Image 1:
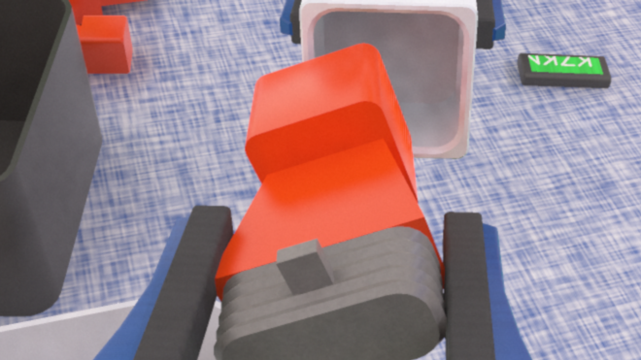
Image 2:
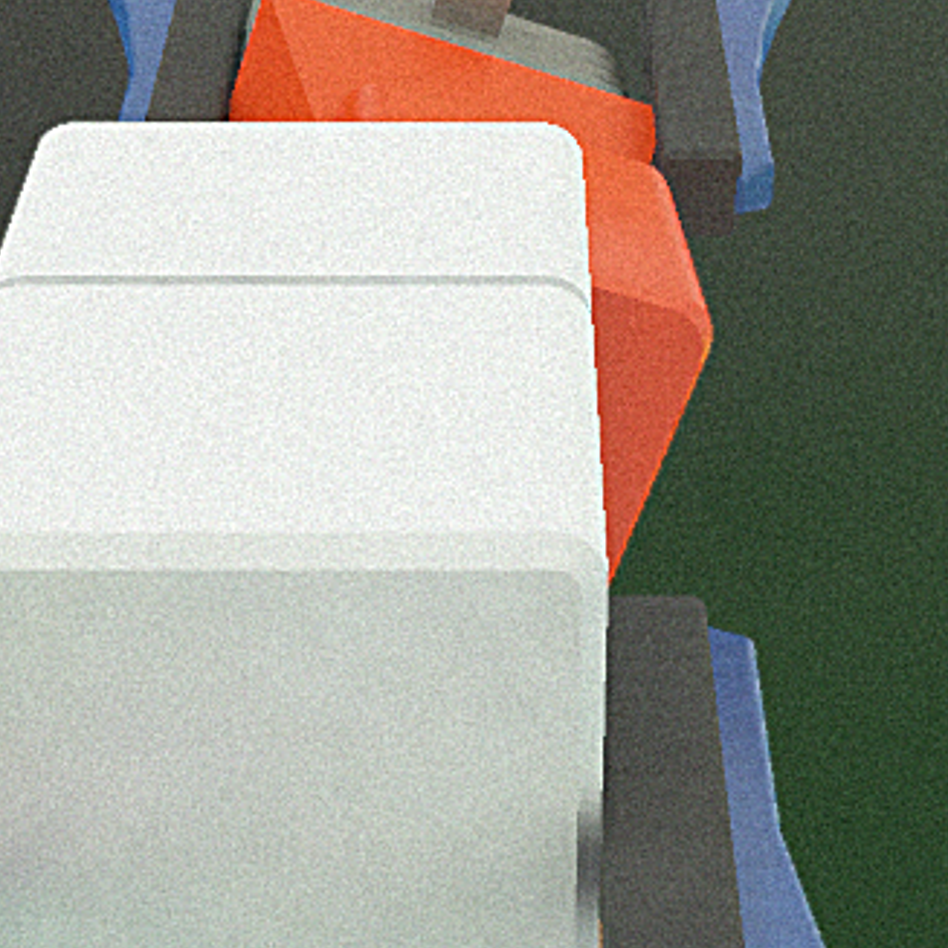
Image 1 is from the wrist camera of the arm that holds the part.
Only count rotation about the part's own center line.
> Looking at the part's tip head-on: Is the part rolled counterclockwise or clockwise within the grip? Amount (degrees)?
clockwise, 19°
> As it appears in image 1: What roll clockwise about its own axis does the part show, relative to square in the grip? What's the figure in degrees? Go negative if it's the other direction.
-19
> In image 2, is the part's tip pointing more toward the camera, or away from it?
toward
